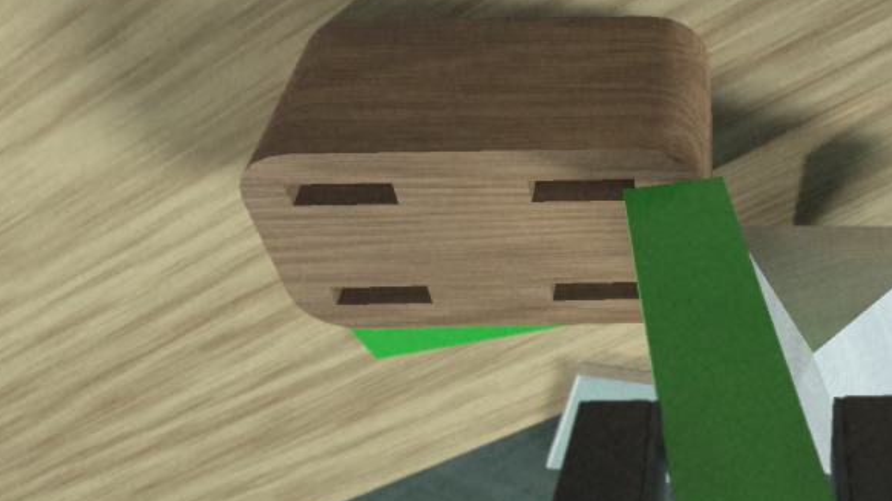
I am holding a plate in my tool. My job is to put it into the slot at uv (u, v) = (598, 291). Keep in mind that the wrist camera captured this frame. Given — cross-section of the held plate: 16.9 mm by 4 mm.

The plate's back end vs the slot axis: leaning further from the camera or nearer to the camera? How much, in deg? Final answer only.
nearer, 18.3 degrees

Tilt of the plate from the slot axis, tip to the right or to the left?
left

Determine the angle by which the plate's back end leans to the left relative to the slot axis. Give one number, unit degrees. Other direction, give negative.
-7.9

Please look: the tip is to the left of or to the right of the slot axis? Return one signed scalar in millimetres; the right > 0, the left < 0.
11.8

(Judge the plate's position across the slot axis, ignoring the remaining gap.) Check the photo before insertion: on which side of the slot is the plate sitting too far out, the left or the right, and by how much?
The right, 11.8 mm

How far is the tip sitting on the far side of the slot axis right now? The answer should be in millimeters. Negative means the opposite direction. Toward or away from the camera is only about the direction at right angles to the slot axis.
-33.0

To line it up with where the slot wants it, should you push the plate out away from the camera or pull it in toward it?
Push out
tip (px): x=673, y=192
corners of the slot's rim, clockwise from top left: x=549, y=283, x=645, y=281, x=647, y=299, x=552, y=300
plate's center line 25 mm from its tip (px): x=694, y=276
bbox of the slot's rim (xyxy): [549, 281, 647, 300]
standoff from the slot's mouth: 3.2 mm
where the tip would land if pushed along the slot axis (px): x=674, y=178
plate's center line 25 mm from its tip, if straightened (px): x=667, y=314
